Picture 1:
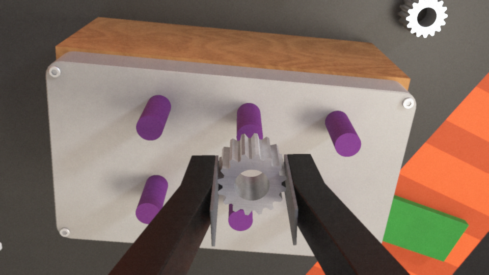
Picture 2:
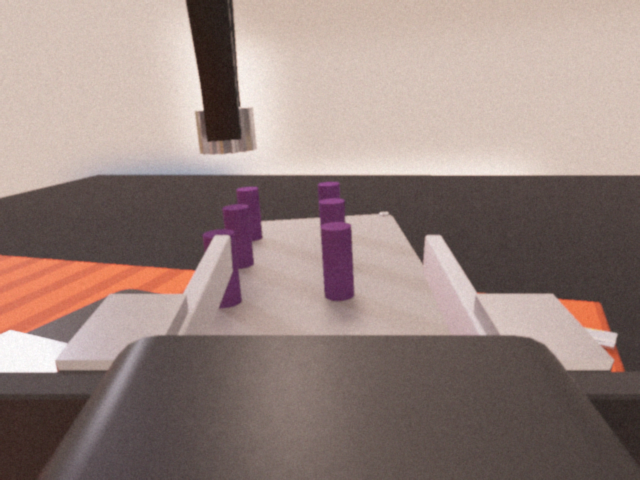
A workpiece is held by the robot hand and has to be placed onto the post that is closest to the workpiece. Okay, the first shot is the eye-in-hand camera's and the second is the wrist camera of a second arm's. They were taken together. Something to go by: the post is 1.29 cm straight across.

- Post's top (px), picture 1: (249, 136)
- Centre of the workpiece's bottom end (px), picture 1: (250, 162)
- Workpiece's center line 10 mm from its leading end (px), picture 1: (251, 173)
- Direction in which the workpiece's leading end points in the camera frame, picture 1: [-0.01, -0.41, 0.91]
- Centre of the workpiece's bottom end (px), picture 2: (228, 151)
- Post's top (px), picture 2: (235, 207)
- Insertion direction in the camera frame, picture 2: [0.06, 0.96, 0.28]
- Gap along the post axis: 28.1 mm
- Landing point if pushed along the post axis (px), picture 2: (234, 207)
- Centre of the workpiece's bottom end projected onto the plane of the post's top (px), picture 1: (249, 136)
